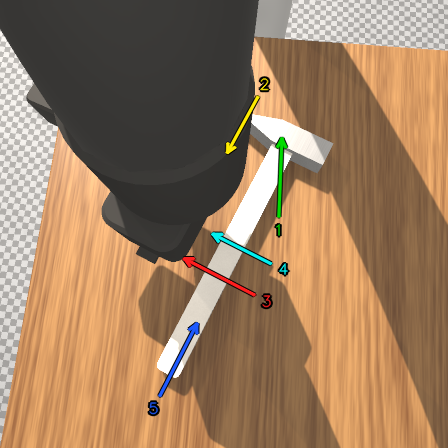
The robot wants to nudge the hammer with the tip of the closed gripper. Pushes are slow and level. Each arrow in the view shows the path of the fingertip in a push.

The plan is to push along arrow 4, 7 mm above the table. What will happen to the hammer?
It slides, and turns clockwise by about 20° (seen from above).
